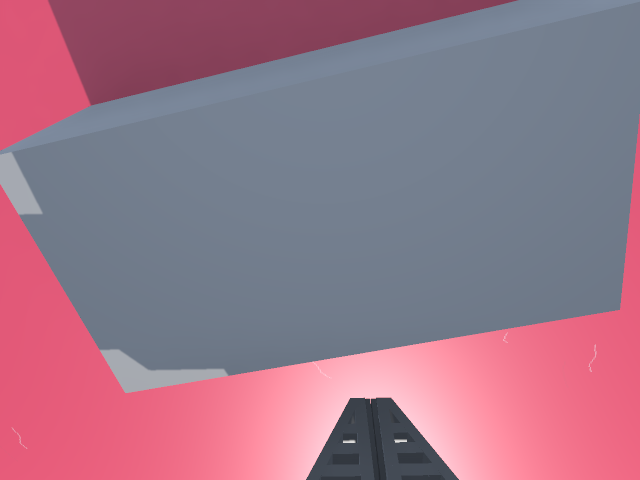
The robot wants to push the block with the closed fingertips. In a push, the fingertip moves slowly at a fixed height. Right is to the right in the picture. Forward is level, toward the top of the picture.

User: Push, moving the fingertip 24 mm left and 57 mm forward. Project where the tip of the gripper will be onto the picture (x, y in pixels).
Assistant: [274, 216]

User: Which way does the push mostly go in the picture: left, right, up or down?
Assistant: up

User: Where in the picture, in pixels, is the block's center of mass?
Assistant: [328, 197]

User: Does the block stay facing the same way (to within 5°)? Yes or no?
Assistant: No

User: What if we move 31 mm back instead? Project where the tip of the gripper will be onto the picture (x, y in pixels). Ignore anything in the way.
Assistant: [365, 475]

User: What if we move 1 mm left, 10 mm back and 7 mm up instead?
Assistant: [367, 451]
